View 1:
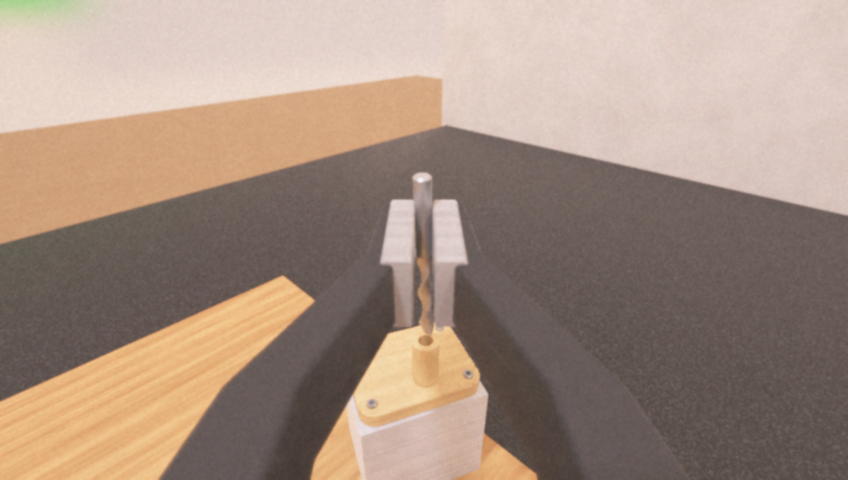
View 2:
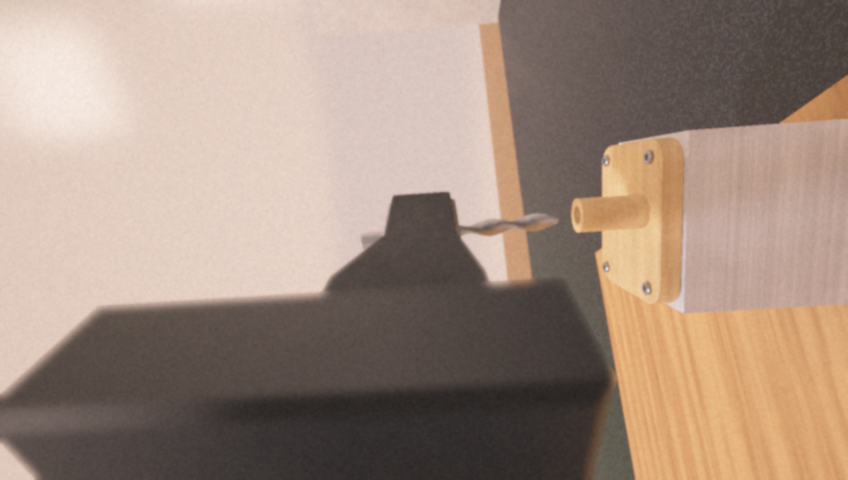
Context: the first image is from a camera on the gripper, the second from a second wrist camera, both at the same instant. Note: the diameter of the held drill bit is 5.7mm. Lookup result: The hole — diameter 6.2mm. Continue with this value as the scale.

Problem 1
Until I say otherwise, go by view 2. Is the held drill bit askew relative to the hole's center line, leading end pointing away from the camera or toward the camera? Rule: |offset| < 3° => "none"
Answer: none

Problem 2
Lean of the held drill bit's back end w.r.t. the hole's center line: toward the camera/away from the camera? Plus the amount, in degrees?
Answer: Toward, 1°

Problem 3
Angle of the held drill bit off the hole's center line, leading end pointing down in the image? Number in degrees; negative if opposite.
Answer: -2

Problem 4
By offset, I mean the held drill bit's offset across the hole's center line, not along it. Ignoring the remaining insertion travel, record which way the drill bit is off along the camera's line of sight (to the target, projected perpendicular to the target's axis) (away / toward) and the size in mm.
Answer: Toward, 3.1 mm

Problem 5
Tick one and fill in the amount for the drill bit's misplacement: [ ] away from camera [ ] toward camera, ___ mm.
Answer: Toward camera, 3.1 mm
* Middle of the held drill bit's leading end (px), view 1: (426, 330)
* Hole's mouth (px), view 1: (425, 340)
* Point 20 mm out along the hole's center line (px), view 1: (425, 300)
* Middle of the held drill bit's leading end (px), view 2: (555, 220)
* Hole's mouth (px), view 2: (577, 215)
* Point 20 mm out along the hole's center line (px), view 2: (516, 219)
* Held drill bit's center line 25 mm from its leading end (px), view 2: (478, 228)
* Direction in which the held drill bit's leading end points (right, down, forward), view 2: [0.99, -0.11, -0.01]
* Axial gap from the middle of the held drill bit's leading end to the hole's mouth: 8.0 mm
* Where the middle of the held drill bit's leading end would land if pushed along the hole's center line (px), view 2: (580, 218)
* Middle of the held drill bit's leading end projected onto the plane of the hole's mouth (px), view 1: (426, 346)
